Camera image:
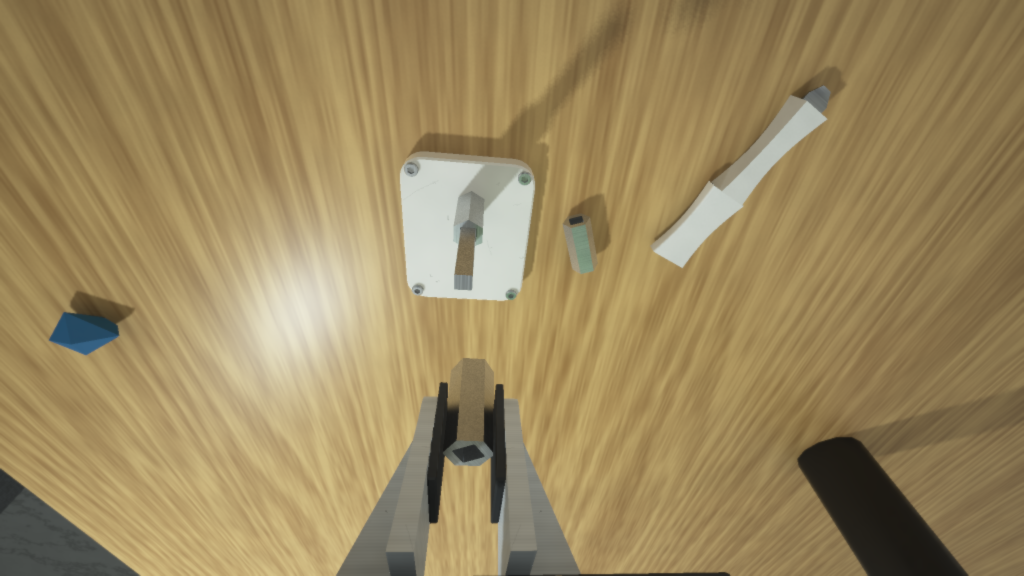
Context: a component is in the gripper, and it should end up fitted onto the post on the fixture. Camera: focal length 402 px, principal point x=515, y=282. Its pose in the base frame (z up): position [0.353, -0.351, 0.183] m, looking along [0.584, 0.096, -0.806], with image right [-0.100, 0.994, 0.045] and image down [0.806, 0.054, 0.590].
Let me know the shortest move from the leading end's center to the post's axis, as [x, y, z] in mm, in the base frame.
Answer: [-17.7, -4.9, 0.0]

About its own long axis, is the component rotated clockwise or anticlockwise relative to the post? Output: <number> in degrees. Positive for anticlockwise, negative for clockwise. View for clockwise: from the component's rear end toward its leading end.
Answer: 28

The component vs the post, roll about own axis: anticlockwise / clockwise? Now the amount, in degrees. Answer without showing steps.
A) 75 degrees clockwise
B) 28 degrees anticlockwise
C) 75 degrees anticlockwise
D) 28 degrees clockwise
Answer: B

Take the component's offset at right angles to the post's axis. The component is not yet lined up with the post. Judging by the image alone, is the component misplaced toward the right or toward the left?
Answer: Toward the right

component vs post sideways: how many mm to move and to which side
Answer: 5.3 mm, left

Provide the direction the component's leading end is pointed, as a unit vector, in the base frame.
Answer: [-0.01, 0.00, -1.00]

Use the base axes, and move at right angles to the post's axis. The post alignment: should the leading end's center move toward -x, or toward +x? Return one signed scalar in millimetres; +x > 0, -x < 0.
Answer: -17.7

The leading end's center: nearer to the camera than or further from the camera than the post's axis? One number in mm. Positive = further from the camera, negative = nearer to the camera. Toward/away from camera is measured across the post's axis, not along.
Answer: 17.5

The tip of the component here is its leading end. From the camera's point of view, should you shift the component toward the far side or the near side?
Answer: The near side

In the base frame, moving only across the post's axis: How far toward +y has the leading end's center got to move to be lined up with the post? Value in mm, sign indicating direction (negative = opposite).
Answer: -4.9
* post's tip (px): x=463, y=282
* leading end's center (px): x=472, y=370
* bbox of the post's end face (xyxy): [453, 274, 472, 290]
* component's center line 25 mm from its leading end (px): x=469, y=441
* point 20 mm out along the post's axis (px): x=459, y=321
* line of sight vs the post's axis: 36 degrees
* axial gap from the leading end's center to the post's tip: 23.5 mm
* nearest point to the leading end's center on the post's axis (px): x=458, y=329
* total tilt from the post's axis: 1 degree
